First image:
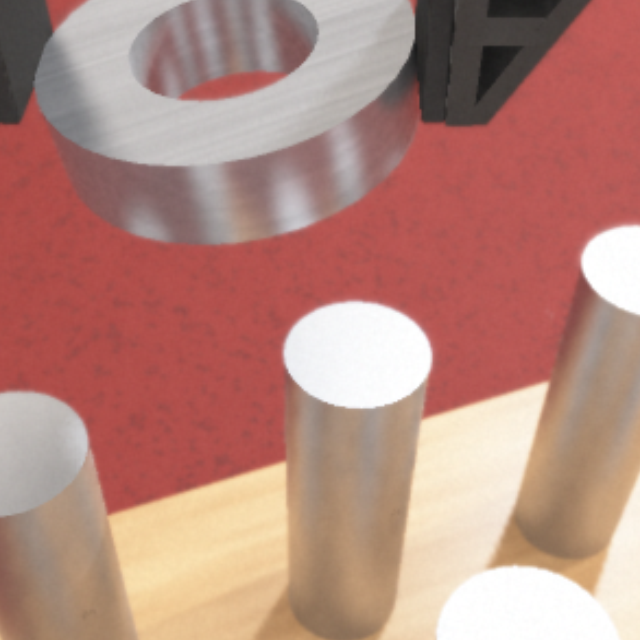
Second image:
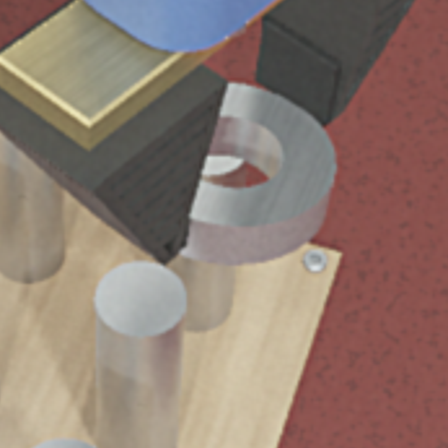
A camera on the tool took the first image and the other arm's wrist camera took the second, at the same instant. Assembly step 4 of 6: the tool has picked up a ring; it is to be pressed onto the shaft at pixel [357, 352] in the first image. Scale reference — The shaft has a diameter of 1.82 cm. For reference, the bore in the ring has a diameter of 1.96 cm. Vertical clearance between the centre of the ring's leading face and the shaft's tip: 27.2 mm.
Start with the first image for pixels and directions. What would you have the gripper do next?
Tilt the ring's rear end 8° right and 2° away from the camera, pivoting on its leading end. Move the ring 14 mm right and 8 mm toward the camera. Then guide it straight on.
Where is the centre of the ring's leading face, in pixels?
(241, 124)
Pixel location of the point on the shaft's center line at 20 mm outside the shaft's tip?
(365, 225)
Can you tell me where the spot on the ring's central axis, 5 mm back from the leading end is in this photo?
(232, 83)
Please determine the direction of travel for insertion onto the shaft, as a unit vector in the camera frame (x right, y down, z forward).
[-0.02, 0.64, 0.77]
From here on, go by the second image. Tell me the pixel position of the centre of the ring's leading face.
(223, 191)
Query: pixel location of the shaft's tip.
(141, 298)
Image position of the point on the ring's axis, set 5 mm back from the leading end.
(226, 171)
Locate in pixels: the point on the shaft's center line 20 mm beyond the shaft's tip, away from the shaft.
(142, 236)
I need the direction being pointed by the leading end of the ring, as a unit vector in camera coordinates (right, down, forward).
[-0.11, 0.67, 0.74]
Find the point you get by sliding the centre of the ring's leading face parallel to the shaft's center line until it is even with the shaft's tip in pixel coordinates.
(215, 278)
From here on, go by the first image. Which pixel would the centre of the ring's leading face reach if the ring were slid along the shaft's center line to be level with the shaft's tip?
(250, 307)
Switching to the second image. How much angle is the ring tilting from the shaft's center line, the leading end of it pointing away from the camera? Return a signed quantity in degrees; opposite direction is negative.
-8
